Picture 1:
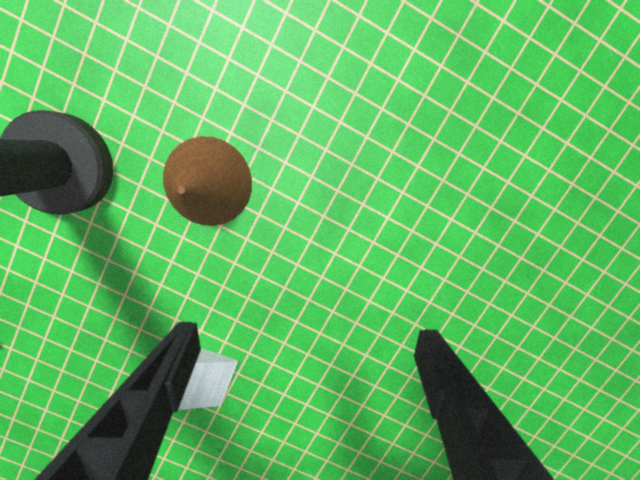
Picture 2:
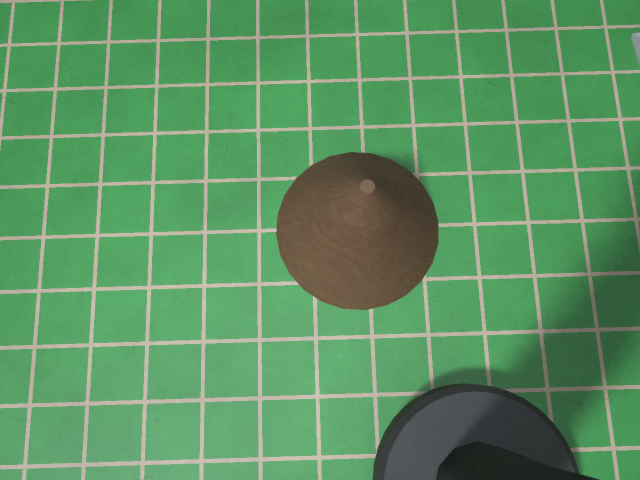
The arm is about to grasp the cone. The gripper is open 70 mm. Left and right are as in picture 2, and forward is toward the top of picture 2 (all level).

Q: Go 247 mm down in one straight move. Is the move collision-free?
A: No.
